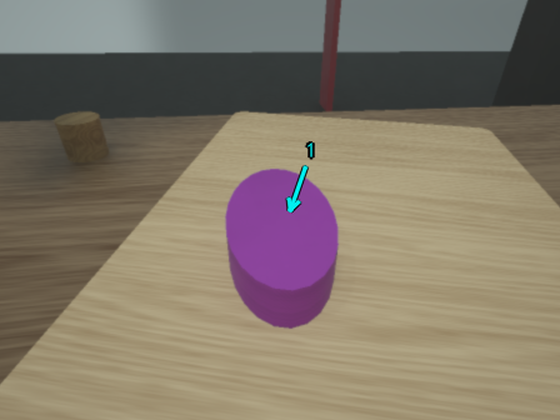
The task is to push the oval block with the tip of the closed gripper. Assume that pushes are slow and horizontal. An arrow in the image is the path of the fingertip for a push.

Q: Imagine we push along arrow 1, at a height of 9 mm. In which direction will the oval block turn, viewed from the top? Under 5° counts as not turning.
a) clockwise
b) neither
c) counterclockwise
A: b
